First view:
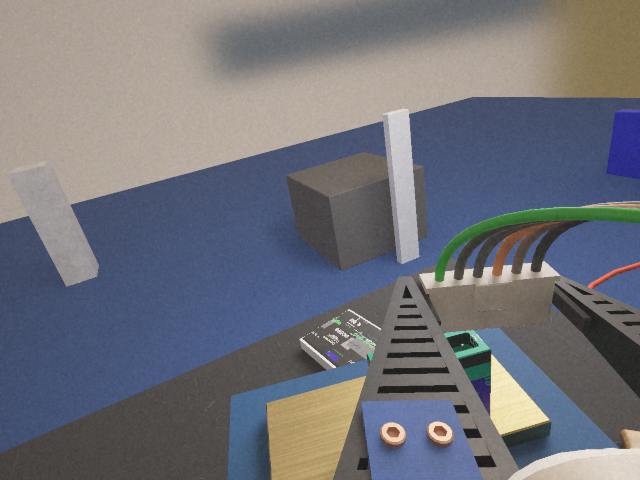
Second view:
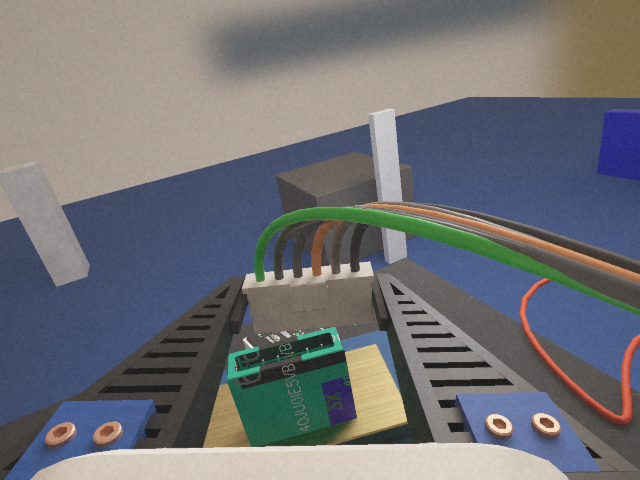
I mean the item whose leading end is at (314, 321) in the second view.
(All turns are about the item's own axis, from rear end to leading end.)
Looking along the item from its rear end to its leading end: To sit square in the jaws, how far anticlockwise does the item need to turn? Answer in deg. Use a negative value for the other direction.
-0.1
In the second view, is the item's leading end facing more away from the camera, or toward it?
away
